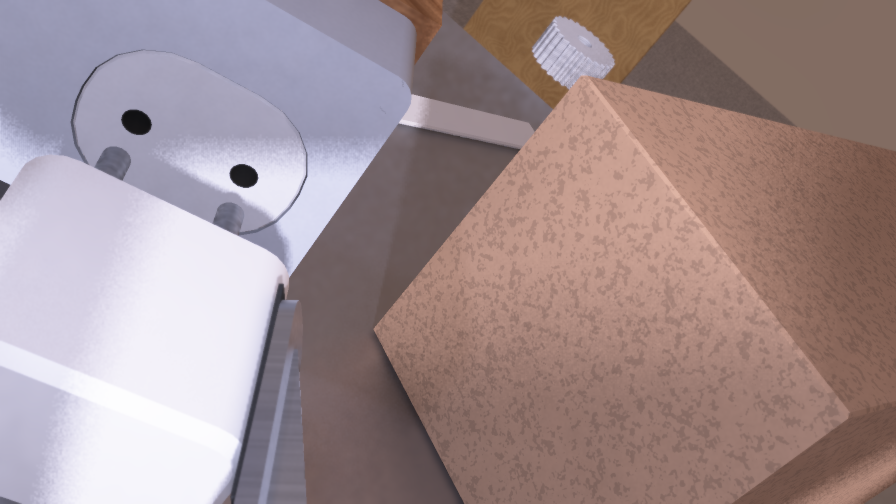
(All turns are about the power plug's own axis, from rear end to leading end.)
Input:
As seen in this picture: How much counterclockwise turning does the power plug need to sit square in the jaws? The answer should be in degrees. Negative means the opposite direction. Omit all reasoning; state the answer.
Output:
+30
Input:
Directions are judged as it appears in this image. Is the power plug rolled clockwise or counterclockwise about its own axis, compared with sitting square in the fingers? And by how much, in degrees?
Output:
Clockwise, 30 deg
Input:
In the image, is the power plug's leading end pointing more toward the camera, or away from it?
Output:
Away
